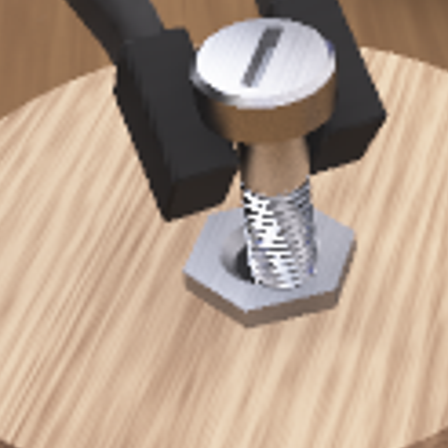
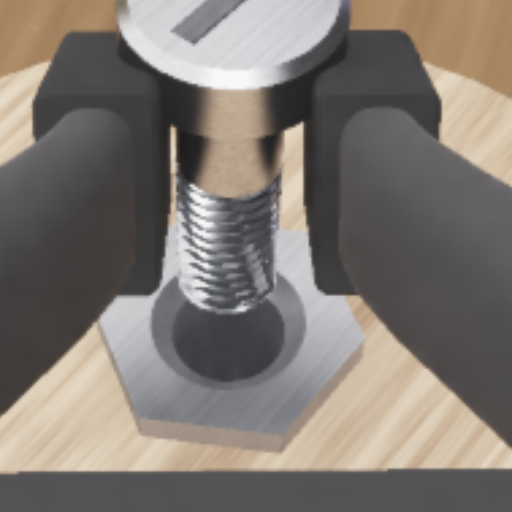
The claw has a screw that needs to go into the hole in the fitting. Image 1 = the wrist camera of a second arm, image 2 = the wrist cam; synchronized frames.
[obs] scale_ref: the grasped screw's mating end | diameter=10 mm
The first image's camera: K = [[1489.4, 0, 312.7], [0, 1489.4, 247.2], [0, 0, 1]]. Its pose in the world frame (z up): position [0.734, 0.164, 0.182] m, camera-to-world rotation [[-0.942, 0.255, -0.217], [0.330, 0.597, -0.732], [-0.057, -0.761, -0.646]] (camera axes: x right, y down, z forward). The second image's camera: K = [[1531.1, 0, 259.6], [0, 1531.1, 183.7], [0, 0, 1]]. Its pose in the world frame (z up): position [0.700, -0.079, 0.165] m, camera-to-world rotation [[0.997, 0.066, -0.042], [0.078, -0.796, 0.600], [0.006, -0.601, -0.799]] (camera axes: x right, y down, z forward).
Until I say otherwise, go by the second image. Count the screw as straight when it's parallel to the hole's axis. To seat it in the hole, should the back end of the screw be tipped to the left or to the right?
left

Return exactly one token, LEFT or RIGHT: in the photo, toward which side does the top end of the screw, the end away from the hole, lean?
RIGHT

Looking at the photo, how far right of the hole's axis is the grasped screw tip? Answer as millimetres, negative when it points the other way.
0

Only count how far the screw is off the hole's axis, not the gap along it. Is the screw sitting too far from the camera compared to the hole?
Yes

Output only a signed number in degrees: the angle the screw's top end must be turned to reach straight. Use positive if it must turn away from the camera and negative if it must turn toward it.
-3

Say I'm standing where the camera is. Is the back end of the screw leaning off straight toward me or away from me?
Away

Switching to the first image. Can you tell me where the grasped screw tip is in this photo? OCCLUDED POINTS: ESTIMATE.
(284, 267)

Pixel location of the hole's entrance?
(269, 250)

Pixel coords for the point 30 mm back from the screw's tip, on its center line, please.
(267, 106)

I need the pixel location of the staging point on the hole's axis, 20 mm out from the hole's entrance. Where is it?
(259, 142)

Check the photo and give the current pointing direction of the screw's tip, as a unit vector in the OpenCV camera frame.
[0.06, 0.73, 0.69]

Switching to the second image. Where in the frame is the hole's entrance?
(228, 321)

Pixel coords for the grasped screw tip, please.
(226, 276)

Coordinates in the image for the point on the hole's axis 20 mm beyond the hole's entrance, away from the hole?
(225, 199)

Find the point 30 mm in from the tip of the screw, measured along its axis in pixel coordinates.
(231, 64)

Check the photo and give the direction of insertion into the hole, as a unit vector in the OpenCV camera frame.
[-0.01, 0.60, 0.80]

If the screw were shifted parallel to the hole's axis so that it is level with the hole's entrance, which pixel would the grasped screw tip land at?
(226, 278)

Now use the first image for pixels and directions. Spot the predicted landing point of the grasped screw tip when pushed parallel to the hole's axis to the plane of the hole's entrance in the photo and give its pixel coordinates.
(284, 269)
